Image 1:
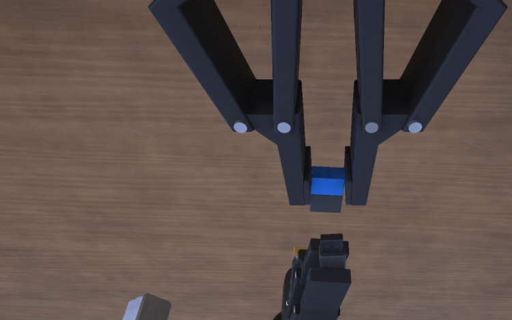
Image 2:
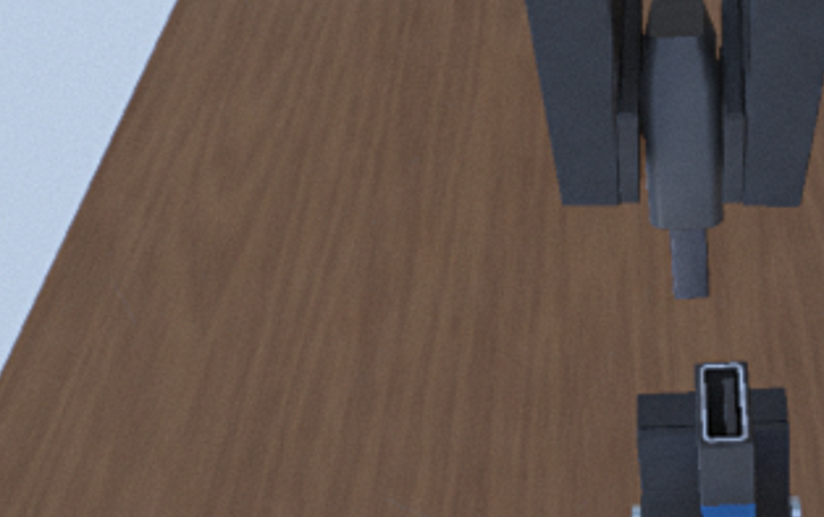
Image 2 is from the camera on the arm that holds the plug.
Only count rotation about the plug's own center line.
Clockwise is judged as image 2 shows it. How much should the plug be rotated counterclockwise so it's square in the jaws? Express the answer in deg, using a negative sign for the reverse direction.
+0.5
